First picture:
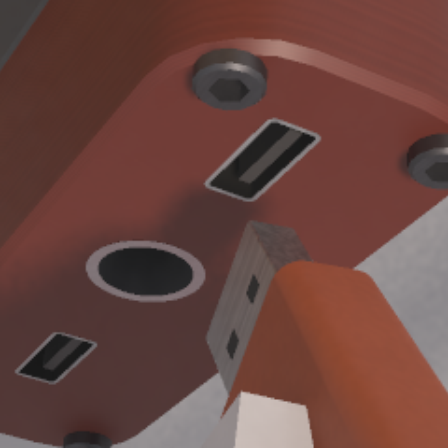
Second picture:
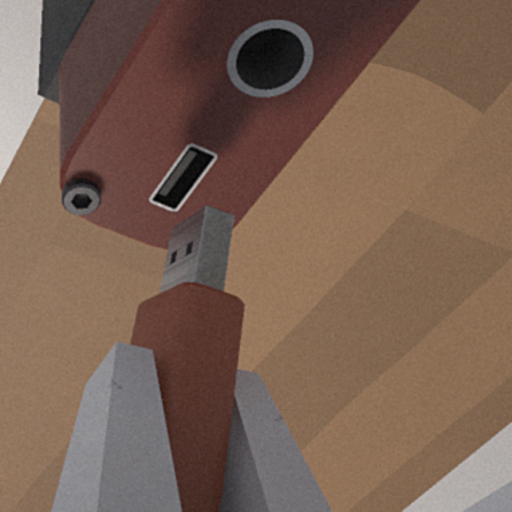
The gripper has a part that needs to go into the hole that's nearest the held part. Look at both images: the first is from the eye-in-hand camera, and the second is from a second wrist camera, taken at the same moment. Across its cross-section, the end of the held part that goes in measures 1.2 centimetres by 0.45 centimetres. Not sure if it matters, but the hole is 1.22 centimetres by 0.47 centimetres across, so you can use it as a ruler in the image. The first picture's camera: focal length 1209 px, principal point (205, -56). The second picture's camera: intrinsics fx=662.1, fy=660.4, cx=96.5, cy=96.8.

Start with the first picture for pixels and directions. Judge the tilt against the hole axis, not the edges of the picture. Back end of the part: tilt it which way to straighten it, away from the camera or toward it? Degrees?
Away from the camera, 28°
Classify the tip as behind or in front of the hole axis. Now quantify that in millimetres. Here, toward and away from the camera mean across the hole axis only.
behind, 1 mm
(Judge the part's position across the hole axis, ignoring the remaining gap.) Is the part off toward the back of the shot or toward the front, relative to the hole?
Toward the back
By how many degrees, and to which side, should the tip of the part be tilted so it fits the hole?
17° to the right
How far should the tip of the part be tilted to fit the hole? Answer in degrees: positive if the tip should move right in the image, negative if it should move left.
+17°
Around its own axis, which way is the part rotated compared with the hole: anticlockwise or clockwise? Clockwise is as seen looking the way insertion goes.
anticlockwise
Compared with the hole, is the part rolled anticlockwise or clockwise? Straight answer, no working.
anticlockwise
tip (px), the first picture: (249, 283)
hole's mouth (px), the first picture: (261, 161)
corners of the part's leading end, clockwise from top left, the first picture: (247, 218), (294, 227), (250, 345), (204, 338)
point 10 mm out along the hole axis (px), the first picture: (258, 256)
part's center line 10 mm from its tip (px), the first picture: (282, 351)
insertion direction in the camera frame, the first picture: [0.05, -0.71, 0.70]
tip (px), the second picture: (201, 221)
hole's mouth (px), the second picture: (182, 178)
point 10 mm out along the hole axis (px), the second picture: (193, 218)
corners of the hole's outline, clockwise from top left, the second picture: (190, 145), (215, 156), (175, 209), (151, 200)
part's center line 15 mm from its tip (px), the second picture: (184, 323)
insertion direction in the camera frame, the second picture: [-0.05, -0.50, 0.87]
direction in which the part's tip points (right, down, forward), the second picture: [0.23, -0.83, 0.51]
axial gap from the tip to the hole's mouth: 12 mm
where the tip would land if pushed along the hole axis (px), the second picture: (187, 172)
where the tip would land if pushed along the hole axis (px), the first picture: (252, 168)
